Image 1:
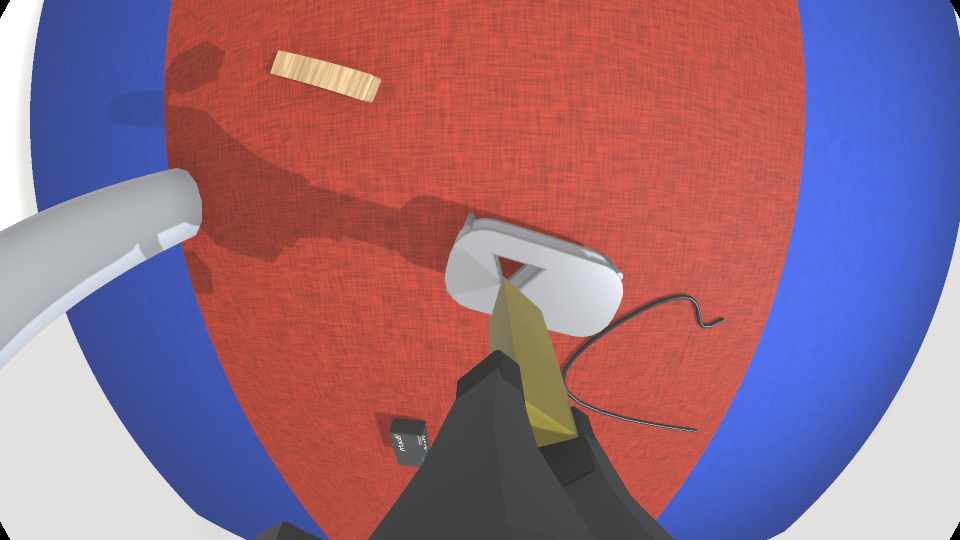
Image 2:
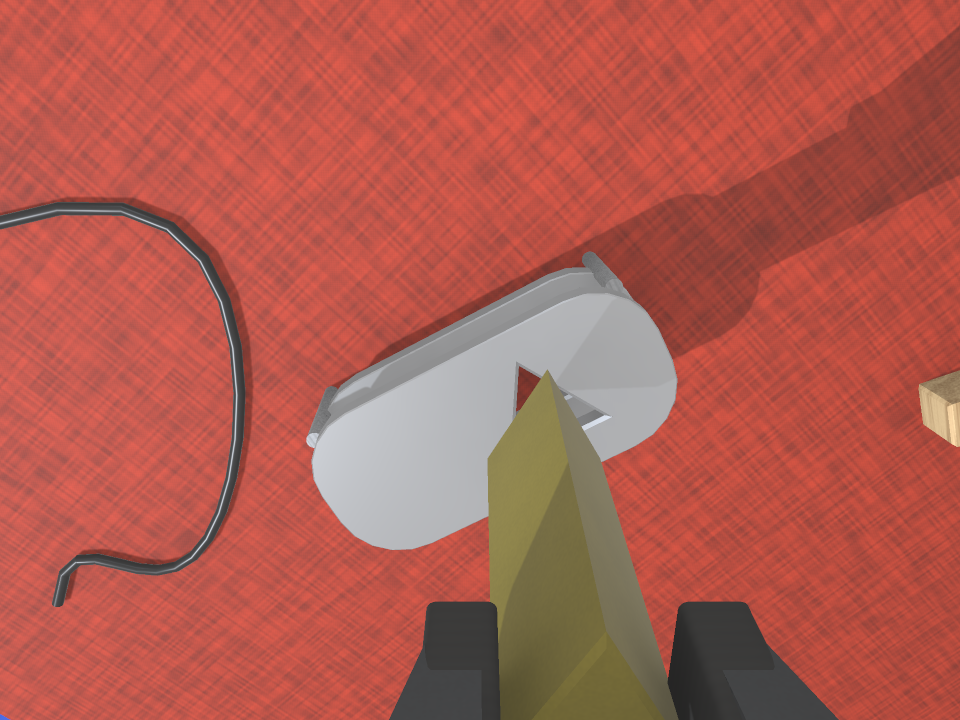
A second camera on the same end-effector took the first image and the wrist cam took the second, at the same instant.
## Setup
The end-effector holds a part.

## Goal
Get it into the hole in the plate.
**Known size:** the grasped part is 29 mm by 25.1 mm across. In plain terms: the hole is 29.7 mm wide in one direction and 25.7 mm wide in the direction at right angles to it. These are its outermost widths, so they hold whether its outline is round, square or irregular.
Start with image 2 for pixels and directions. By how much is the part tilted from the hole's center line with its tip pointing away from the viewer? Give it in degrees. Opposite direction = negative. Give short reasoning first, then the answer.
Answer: Tip at (544, 427)
50 mm back along its center line: (567, 555)
If it were straight, that would be at (581, 549)
The difference has a component of 2.2 px away from the viewer
At about 4.39 px/mm, that's 2.2 / 4.39 = 0.5 mm
Its tail end leans asin(0.5 / 50) = 1° that way, so its tip points toward the viewer
Answer: -1
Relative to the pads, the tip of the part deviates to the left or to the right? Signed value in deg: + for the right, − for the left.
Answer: 0
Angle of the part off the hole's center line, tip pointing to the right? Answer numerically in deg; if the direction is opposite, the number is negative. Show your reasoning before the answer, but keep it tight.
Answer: Tip at (544, 427)
50 mm back along its center line: (567, 555)
If it were straight, that would be at (581, 549)
The difference has a component of 15.1 px to the left
At about 5.35 px/mm, that's 15.1 / 5.35 = 2.8 mm
Its tail end leans asin(2.8 / 50) = 3° that way, so its tip points to the right
Answer: +3
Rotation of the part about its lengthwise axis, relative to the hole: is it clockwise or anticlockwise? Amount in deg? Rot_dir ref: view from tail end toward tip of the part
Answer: 28° clockwise
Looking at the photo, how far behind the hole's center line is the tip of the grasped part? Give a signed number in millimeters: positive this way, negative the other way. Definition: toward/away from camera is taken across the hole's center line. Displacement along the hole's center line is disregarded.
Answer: -7.2
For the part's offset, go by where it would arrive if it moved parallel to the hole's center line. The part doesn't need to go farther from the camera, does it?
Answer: Yes, it does.
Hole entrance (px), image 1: (514, 276)
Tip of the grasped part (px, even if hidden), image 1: (511, 303)
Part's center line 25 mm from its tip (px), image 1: (515, 329)
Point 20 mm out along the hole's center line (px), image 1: (515, 291)
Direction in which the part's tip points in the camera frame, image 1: [0.00, -0.39, 0.92]
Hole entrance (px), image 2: (546, 416)
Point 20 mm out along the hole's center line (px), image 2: (557, 450)
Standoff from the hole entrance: 20.0 mm
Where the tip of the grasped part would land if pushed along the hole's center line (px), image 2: (534, 395)
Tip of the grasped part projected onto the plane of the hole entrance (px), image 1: (510, 287)
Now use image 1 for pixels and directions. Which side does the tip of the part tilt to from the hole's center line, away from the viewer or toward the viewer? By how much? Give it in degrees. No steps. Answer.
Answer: 1° toward
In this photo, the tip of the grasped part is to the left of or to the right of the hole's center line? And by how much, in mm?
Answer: 2.7 mm left
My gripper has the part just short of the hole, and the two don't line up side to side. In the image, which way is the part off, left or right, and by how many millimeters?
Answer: Left, 2.7 mm
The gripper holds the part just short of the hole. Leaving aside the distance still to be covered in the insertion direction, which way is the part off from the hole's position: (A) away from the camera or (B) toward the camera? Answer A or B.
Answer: A
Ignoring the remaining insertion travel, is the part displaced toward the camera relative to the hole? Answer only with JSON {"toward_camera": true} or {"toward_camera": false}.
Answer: {"toward_camera": false}
